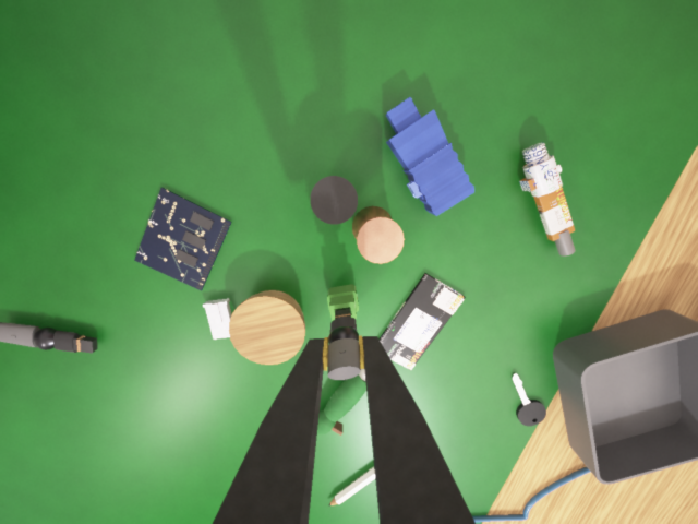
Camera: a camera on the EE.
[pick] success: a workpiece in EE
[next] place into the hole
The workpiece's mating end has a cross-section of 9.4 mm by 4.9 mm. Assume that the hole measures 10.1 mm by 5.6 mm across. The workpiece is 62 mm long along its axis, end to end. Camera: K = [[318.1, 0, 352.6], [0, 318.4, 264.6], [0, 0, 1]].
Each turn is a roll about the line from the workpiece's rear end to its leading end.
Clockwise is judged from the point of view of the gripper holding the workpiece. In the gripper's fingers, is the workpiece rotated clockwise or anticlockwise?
Anticlockwise
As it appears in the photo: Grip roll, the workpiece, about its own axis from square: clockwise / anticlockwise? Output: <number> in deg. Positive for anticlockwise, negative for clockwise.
+7
